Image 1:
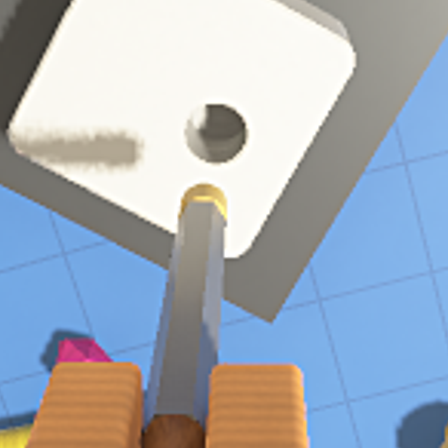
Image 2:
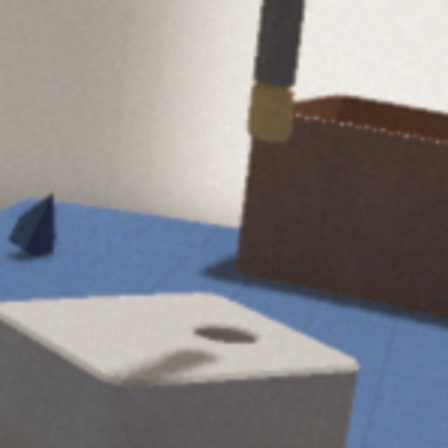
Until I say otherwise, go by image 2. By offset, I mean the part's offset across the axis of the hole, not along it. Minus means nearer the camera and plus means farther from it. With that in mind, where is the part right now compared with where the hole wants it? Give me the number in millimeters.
-2 mm
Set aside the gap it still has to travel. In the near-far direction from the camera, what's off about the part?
It's too near the camera.
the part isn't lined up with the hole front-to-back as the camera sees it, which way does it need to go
back, away from the camera
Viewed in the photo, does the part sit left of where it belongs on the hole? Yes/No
No
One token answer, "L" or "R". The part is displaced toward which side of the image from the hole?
R
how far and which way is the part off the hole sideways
3 mm right
